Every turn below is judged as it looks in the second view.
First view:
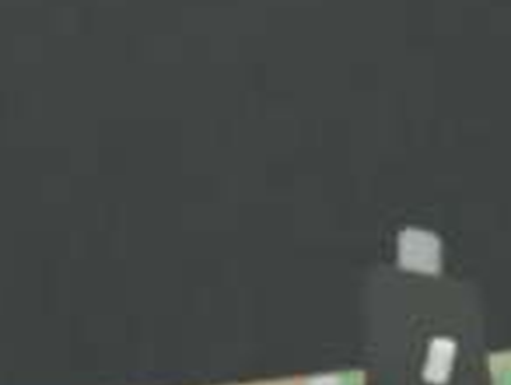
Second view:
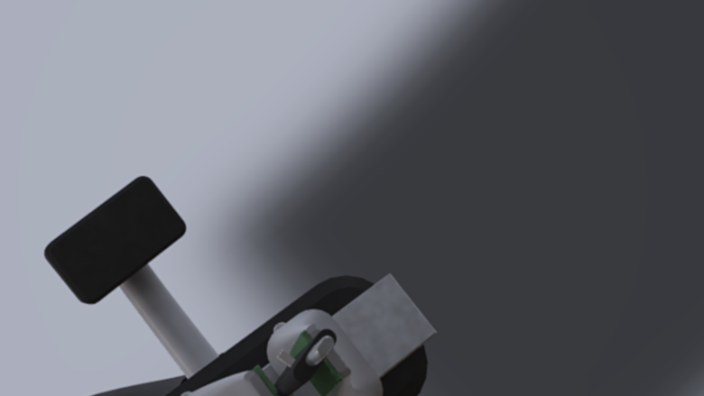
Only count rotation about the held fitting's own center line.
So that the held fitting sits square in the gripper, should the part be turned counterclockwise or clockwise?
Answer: clockwise
